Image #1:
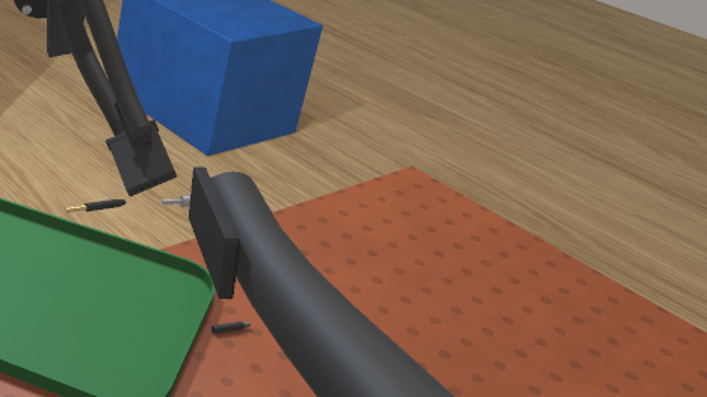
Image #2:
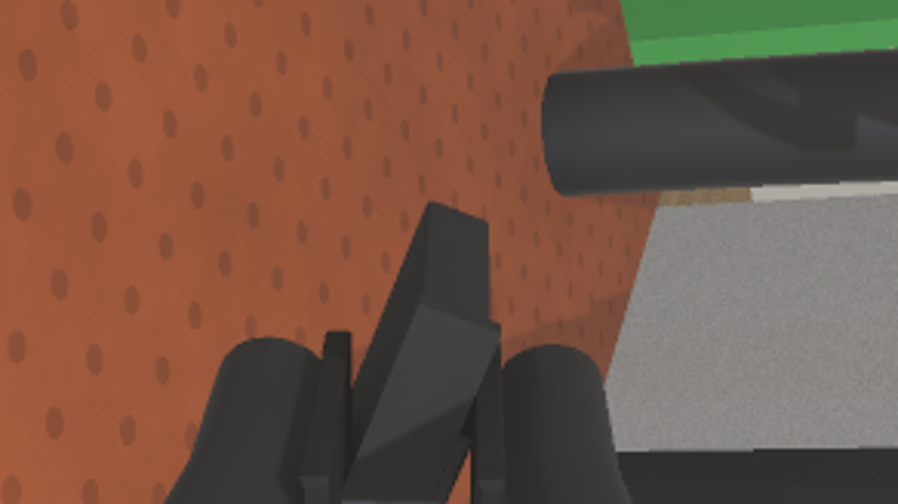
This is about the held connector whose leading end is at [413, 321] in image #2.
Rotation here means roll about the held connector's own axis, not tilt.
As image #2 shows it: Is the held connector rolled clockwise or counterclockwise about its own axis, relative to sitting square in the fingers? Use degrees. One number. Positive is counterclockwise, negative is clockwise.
-20

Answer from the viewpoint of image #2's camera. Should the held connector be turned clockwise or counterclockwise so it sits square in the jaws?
Counterclockwise

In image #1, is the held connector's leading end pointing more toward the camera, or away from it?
Toward

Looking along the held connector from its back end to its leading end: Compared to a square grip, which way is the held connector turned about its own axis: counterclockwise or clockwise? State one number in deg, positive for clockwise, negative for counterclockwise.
20
